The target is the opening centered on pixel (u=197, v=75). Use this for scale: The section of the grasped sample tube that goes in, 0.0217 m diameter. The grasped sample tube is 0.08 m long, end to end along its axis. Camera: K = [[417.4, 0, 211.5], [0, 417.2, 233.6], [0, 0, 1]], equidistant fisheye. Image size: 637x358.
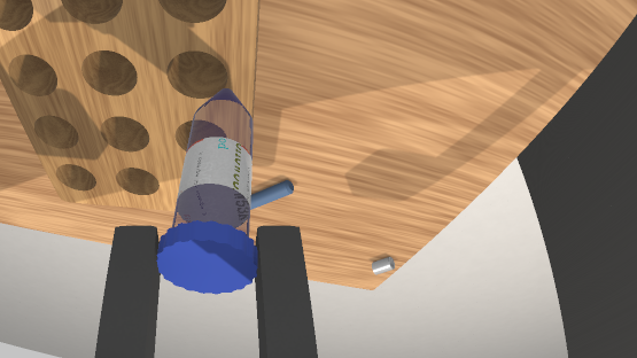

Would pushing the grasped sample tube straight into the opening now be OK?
Not yet. Swing the grasped sample tube's rear end 6° away from the camera, pivoting on its tip. Move the grasped sample tube 13 mm left and 6 mm towards the camera. Then push it straight in.
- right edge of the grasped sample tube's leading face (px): (233, 95)
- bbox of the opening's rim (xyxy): [166, 50, 227, 98]
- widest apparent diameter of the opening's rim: 61 px
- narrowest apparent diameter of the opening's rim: 47 px
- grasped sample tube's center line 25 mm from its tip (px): (221, 134)
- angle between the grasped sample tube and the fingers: 5°
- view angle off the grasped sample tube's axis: 35°
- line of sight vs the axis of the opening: 39°
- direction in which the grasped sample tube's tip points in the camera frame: [0.09, -0.80, 0.59]
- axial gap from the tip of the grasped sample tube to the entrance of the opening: 0 mm
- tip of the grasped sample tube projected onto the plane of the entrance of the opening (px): (226, 93)
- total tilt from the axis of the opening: 6°
